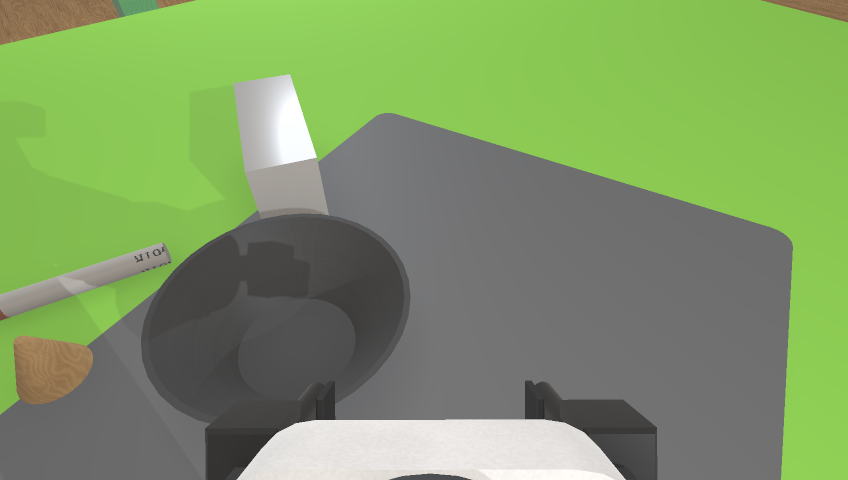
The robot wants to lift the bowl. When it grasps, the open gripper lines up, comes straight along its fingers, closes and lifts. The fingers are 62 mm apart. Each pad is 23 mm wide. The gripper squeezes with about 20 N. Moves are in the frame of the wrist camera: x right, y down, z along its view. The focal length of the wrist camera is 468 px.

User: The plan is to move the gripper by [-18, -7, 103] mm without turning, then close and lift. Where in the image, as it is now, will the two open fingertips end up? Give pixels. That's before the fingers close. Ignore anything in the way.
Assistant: [339, 331] and [452, 331]

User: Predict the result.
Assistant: It swings in the fingers, since they grip too far from its center of mass.

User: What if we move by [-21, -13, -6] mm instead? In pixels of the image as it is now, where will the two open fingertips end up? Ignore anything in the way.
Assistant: [267, 379] and [463, 379]

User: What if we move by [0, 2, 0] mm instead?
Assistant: [335, 420] and [524, 419]

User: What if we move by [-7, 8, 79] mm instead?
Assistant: [352, 372] and [477, 371]
